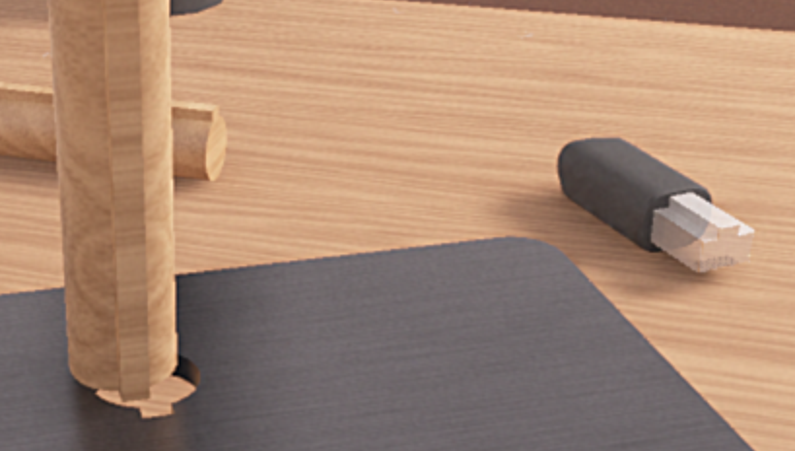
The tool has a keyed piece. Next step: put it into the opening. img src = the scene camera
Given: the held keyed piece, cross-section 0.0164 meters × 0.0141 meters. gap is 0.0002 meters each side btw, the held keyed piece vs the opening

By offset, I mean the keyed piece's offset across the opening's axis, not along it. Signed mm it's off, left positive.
3 mm
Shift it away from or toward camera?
Toward
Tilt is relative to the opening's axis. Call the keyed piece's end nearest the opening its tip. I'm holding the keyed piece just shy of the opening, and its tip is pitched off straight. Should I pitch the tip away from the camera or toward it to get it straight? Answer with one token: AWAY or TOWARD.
TOWARD
